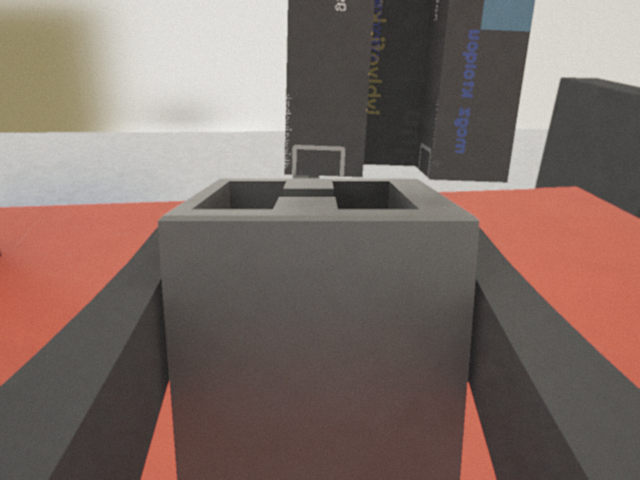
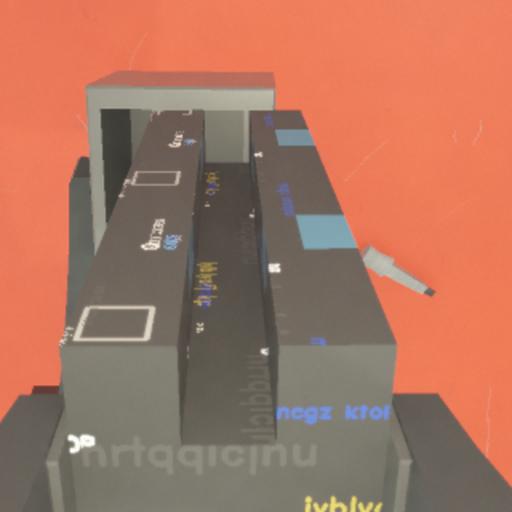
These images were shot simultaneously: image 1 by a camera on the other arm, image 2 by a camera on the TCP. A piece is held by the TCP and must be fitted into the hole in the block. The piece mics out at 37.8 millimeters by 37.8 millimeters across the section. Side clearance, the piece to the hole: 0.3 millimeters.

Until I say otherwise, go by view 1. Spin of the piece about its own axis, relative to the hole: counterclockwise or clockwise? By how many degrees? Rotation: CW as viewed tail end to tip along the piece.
1° counterclockwise

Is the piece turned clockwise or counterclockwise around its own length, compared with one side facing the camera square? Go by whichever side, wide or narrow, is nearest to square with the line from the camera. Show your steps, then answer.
Across its tip, its midline runs from (288, 157) to (474, 164)
Square to the camera, that would run from (290, 155) to (477, 166)
So it's rolled about 8° counterclockwise
So: counterclockwise

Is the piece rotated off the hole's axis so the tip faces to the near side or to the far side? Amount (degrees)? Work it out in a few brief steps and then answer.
Tip at (381, 160)
20 mm back along its center line: (390, 56)
If it were straight, that would be at (384, 57)
The difference has a component of 1.0 px to the near side
At about 0.7 px/mm, that's 1.0 / 0.7 = 1.4 mm
Its tail end leans asin(1.4 / 20) = 4° that way, so its tip points to the far side
So: 4° to the far side

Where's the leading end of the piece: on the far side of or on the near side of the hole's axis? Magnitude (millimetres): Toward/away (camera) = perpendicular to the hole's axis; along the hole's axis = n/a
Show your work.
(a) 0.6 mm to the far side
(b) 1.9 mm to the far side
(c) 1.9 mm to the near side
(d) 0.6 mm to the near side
View 1: tip at (381, 160), hole at (307, 192)
View 2: tip at (227, 183), hole at (173, 182)
Let g be the gap along the axis, d the offset away from view 1's camera, and s the offset to the right in view 1
s ≈ 15.0 mm
In view 1 it looks 6.4 mm out along the axis: 0.99 g + 0.14 d - 0.01 s = 6.4
In view 2 it looks -6.4 mm out along the axis: 0.21 g - 0.89 d - 0.4 s = -6.4
Solving: g = 6.3 mm, d = 1.9 mm
So: b
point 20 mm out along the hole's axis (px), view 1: (307, 90)
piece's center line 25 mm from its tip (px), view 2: (227, 211)
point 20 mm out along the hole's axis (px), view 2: (165, 197)
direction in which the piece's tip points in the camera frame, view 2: [0.00, -0.48, 0.88]
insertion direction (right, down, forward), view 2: [0.04, -0.42, 0.91]
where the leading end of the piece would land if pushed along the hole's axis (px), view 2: (228, 179)
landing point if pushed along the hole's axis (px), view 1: (381, 191)
